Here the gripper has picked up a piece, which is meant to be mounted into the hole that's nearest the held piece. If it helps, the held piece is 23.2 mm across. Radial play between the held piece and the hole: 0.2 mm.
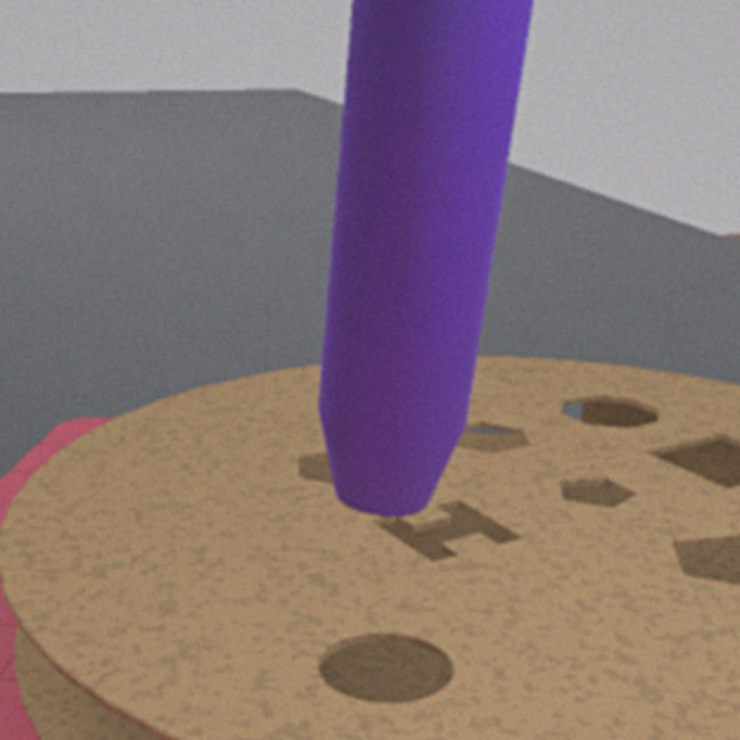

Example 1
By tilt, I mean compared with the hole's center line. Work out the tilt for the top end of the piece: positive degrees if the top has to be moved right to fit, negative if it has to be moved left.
-5°
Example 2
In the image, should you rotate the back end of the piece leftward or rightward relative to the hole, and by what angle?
Leftward, 5°
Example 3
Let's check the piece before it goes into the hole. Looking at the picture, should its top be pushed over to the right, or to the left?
Left
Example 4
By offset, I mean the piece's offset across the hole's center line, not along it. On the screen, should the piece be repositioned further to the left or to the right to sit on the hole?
It should be repositioned further to the right.
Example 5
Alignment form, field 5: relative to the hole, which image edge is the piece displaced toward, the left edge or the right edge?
Left edge
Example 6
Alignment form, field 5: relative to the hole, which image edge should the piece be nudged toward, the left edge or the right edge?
Right edge
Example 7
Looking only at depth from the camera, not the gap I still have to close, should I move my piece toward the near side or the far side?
Toward the near side.
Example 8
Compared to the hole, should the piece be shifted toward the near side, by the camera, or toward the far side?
Toward the near side, 4 mm.
